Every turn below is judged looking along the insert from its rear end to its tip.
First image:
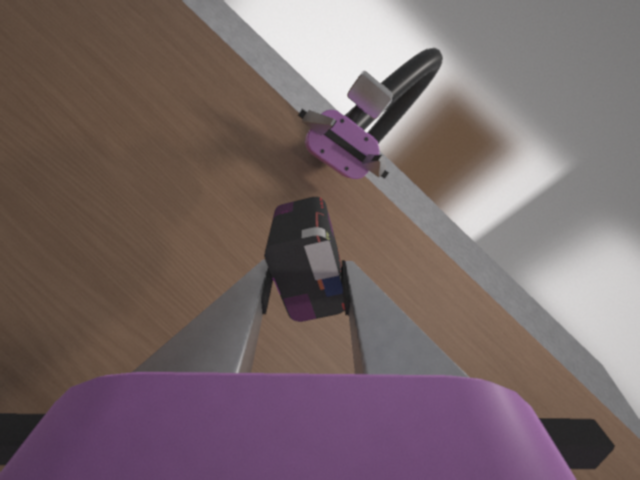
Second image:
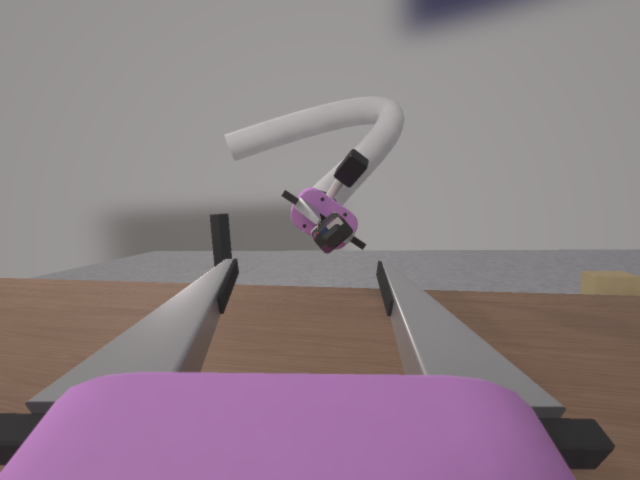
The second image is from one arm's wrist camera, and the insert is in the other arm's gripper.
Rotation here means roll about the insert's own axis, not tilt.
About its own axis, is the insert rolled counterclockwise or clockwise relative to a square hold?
counterclockwise
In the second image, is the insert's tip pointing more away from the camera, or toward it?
toward
